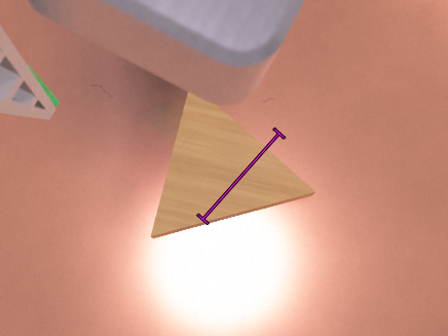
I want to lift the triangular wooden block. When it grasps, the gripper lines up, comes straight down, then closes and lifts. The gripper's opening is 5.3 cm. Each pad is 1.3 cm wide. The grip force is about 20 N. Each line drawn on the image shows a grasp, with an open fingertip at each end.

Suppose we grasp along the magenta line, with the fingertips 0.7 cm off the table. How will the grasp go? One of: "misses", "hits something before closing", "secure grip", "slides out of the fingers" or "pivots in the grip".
hits something before closing
